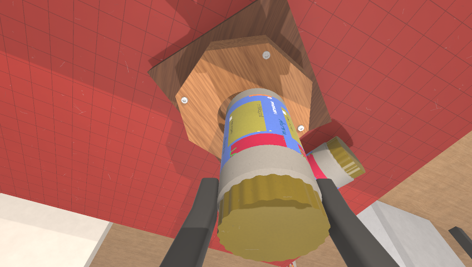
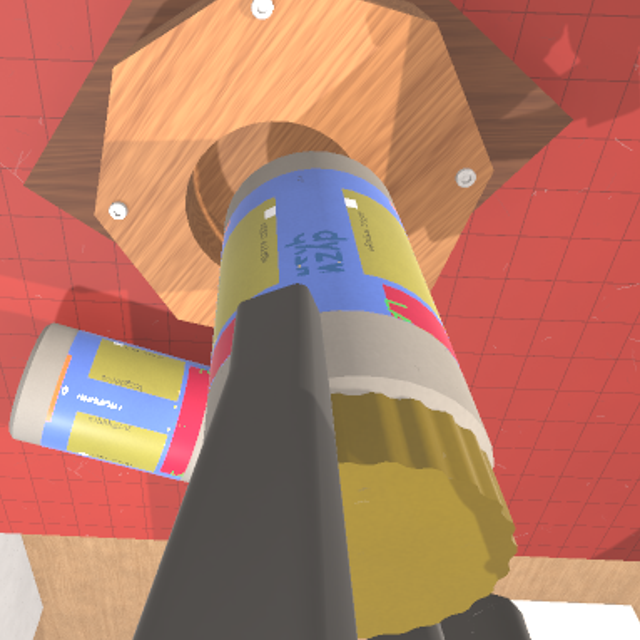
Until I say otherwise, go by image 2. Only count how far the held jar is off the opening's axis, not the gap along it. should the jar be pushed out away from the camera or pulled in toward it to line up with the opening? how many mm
pulled in toward the camera, 3 mm
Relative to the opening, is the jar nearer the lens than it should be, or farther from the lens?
Farther
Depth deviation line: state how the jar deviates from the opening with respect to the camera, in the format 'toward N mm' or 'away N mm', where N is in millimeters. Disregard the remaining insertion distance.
away 3 mm
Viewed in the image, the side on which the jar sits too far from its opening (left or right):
Right
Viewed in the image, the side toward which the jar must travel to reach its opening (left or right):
Left
